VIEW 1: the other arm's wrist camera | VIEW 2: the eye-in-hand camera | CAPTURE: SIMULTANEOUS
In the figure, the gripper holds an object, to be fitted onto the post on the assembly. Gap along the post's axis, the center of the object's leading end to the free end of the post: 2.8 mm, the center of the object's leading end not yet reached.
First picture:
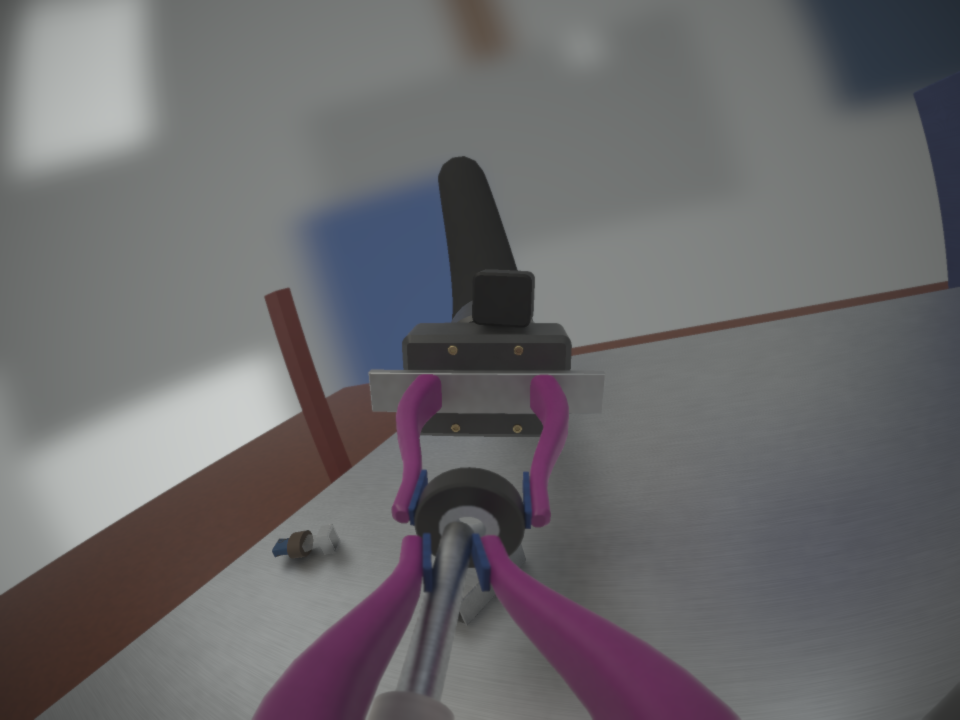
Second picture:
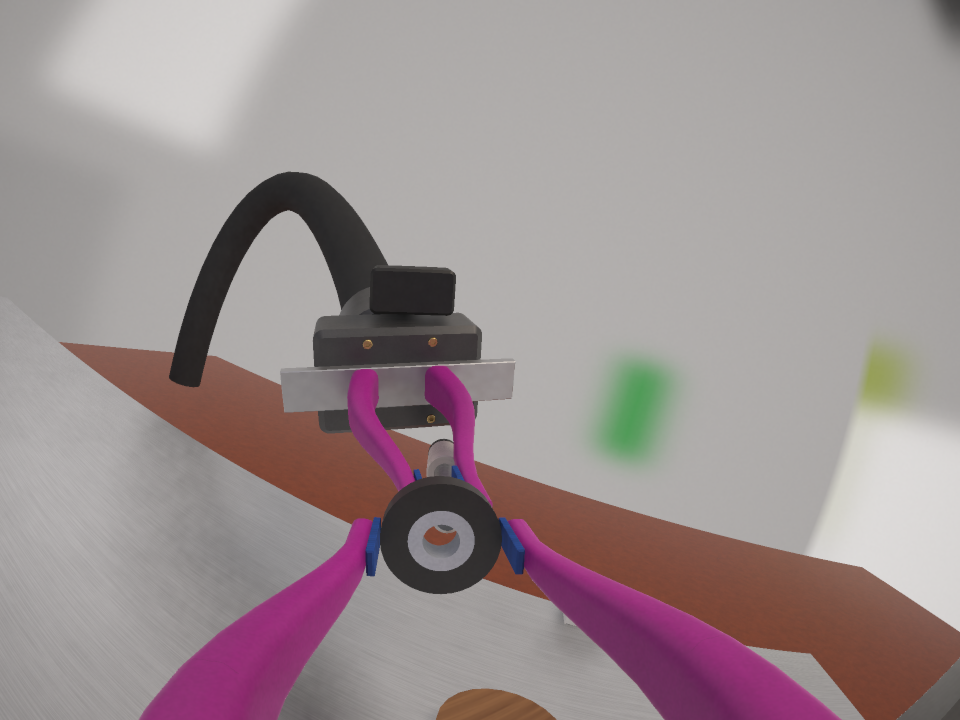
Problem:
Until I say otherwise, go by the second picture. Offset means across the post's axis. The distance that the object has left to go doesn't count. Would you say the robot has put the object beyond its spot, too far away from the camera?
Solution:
Yes

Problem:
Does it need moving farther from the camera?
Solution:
No.

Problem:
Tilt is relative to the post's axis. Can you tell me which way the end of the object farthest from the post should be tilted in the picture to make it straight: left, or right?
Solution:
Left

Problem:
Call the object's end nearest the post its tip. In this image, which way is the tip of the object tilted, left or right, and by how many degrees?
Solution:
Left, 3 degrees
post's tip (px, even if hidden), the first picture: (459, 530)
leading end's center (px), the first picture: (468, 530)
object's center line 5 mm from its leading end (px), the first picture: (470, 520)
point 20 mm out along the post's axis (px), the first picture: (468, 493)
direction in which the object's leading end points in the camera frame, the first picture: [-0.06, 0.29, -0.96]
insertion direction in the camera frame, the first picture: [-0.11, 0.29, -0.95]
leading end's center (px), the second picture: (439, 529)
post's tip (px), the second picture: (447, 521)
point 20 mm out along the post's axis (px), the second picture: (448, 547)
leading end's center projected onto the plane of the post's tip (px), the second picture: (439, 526)
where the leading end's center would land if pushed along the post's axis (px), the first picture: (467, 535)
